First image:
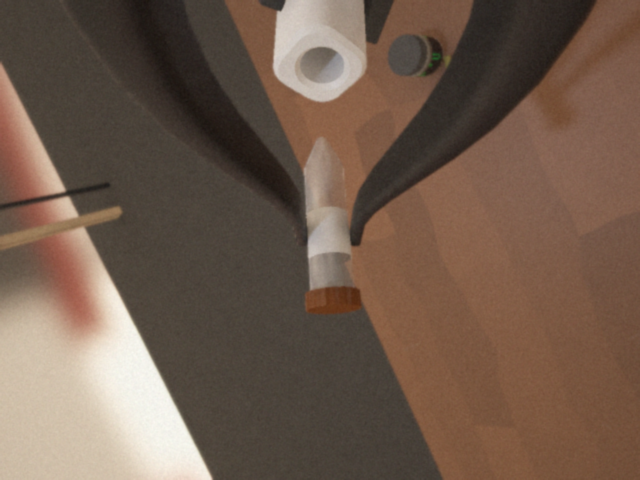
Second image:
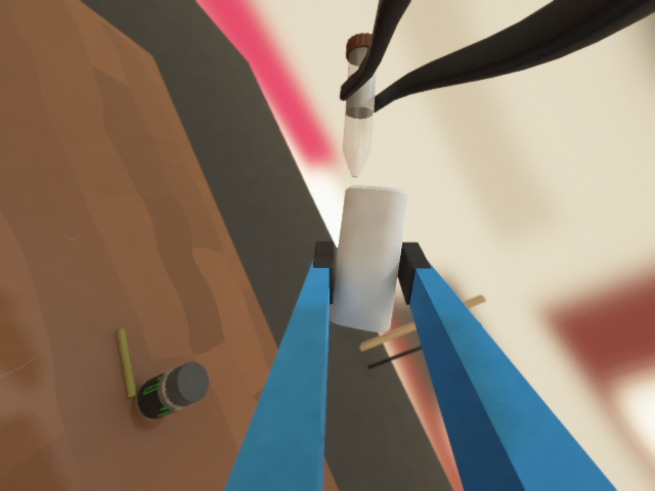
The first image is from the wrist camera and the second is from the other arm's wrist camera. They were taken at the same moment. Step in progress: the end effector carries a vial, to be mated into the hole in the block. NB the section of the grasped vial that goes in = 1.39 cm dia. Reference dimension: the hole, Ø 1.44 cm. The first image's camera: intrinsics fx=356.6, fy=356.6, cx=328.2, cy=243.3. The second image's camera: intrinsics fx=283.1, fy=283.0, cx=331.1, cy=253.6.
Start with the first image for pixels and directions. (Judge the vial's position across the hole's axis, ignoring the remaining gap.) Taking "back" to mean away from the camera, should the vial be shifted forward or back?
forward

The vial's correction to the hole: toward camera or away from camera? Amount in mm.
Toward camera, 22.7 mm.

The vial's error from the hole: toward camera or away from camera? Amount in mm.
Away from camera, 22.7 mm.

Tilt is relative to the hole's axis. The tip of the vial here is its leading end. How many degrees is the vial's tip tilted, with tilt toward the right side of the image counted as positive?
-4°

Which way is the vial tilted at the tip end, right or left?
Left

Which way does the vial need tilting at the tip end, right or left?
Right
